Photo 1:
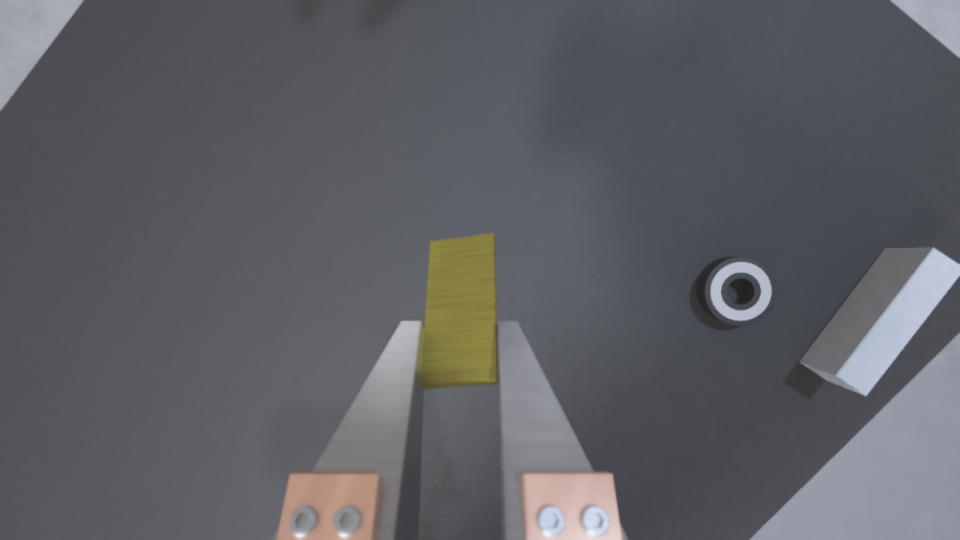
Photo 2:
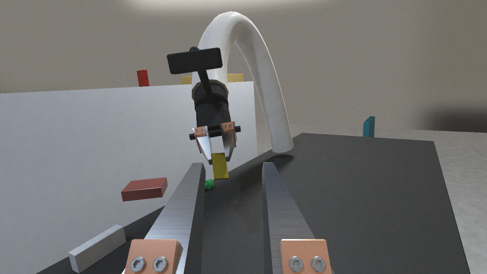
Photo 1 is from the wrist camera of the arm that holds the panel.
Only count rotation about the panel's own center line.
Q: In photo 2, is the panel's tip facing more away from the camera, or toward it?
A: Toward
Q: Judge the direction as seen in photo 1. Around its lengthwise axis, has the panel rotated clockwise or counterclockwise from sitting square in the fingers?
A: Counterclockwise
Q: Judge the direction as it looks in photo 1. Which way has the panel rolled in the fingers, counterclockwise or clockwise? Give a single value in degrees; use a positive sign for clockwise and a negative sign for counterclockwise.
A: -12
